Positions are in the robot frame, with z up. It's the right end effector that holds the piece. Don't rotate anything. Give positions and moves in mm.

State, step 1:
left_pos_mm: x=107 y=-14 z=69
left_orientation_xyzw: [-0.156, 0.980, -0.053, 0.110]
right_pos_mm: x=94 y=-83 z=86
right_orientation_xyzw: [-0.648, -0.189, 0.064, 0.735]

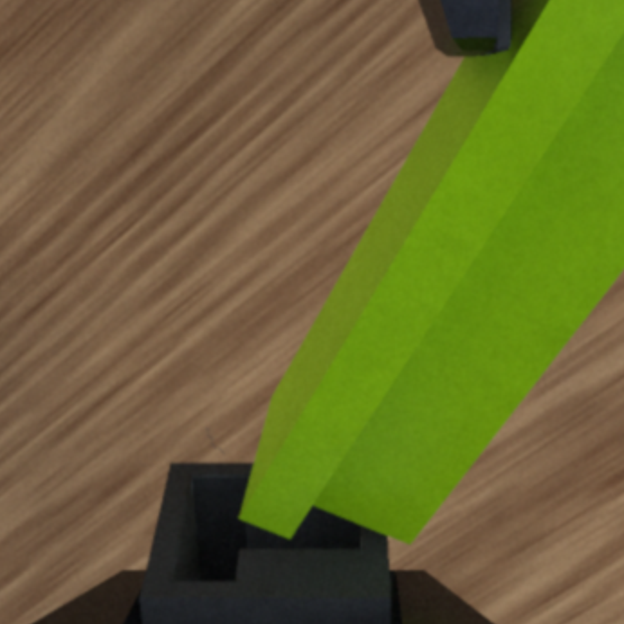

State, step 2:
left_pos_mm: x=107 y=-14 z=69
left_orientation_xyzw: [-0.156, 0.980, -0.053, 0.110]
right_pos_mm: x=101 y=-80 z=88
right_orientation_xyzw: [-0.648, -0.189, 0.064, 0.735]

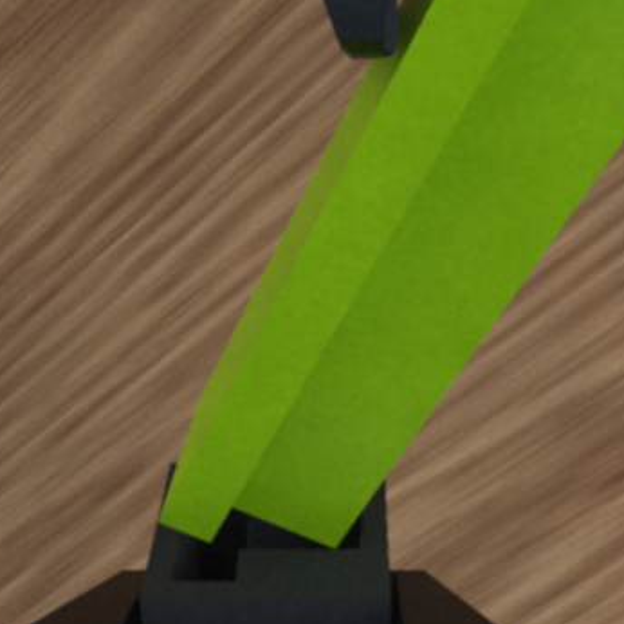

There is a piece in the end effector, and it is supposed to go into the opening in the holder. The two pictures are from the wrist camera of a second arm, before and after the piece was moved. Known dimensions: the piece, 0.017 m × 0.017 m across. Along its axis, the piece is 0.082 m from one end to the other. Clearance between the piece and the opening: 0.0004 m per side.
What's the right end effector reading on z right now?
88 mm

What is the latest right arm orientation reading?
[-0.648, -0.189, 0.064, 0.735]

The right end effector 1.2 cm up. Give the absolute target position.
x=101 y=-80 z=100
